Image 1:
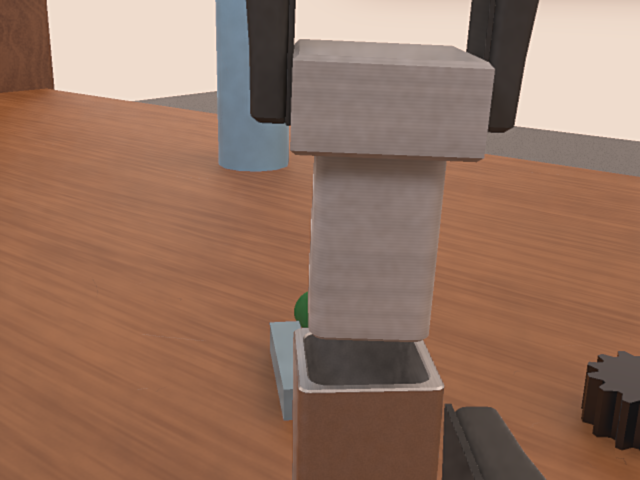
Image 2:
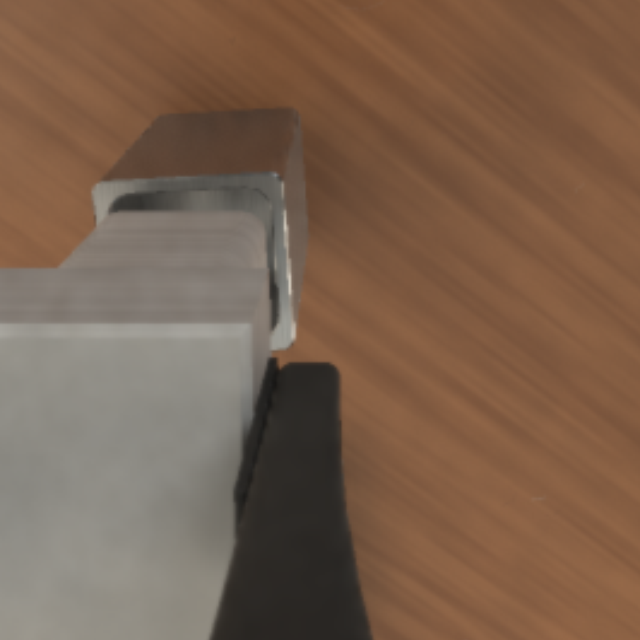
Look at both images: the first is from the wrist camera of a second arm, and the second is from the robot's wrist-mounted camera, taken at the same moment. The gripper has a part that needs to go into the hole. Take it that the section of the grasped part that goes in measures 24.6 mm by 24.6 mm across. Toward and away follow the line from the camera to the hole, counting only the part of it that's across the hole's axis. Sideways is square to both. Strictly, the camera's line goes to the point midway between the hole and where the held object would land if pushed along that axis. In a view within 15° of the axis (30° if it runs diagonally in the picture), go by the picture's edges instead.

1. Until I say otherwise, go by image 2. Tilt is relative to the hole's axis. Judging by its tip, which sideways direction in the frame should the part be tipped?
Left

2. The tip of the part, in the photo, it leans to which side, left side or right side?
right

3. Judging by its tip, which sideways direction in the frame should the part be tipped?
Left

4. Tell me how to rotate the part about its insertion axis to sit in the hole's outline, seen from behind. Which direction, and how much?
Counterclockwise, 3 degrees

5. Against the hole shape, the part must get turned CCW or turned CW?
CCW
